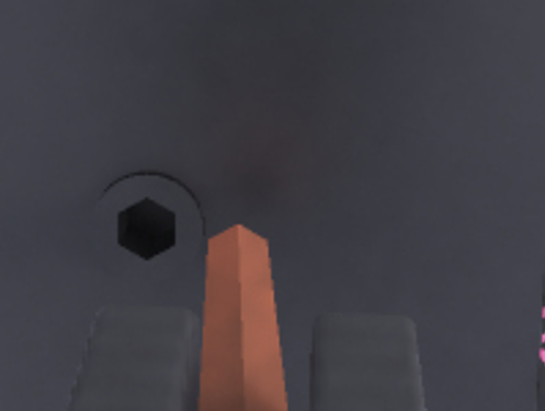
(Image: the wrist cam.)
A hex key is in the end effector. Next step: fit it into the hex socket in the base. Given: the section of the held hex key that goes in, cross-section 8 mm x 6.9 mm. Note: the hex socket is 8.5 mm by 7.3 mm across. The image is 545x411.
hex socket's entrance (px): (147, 229)
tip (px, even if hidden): (237, 255)
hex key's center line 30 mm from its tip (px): (240, 357)
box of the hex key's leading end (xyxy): [211, 228, 262, 281]
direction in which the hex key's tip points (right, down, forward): [-0.08, -0.16, 0.98]
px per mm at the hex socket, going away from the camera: 7.5
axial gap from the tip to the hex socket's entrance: 11 mm
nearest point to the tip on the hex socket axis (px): (135, 256)
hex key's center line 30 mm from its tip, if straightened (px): (226, 358)
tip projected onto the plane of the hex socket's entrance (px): (240, 227)
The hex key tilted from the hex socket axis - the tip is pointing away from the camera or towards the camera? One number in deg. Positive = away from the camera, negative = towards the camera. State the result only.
+1
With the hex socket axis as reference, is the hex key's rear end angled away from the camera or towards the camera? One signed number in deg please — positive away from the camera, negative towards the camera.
-1
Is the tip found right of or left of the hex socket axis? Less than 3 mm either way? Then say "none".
right
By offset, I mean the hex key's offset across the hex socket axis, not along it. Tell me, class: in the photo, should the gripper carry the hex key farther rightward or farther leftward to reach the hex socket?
It should carry it farther leftward.
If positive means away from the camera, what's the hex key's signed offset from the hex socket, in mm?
-3 mm
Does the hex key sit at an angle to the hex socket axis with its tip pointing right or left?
left
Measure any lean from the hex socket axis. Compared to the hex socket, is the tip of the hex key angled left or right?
Left.
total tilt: 2 degrees
